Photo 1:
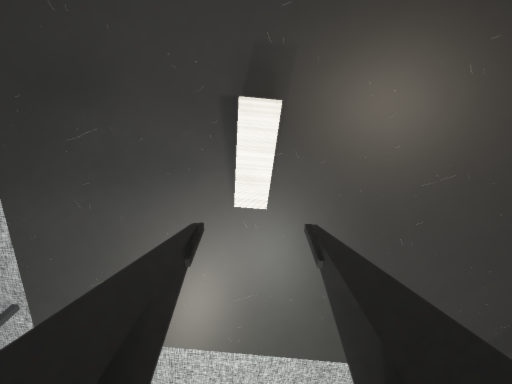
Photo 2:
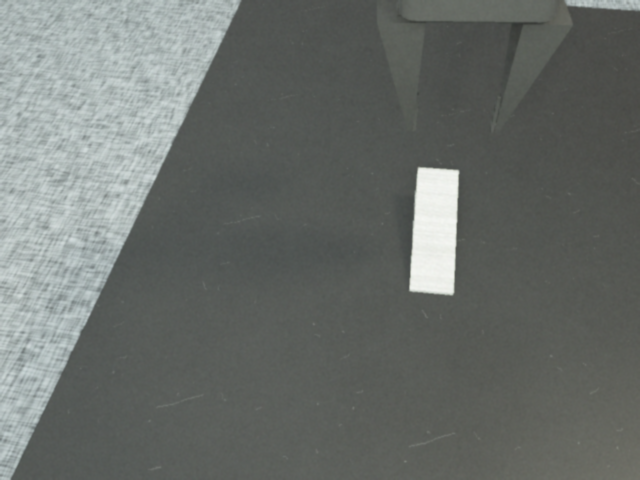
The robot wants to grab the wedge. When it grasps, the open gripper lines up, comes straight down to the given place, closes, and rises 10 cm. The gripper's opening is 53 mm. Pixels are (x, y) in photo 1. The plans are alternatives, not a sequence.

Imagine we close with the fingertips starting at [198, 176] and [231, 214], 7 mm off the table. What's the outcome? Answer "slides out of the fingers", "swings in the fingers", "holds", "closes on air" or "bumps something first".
closes on air

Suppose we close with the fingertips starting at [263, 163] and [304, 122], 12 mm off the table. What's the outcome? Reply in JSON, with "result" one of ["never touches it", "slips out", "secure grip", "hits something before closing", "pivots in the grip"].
{"result": "hits something before closing"}

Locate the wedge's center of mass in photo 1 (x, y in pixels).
[256, 143]

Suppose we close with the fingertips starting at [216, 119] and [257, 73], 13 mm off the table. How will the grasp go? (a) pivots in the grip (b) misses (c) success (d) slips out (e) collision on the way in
d

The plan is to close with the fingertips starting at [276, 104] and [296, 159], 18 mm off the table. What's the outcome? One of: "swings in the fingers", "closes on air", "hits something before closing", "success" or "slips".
hits something before closing

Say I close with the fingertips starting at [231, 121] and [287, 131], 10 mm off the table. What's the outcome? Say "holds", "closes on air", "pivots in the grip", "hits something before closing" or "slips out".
holds

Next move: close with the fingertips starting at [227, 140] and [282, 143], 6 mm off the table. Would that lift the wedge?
Yes

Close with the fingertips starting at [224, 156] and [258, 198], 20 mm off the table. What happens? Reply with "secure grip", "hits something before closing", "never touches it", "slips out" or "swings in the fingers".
never touches it

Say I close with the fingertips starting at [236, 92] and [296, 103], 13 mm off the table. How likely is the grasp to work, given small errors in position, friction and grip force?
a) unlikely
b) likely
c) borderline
c
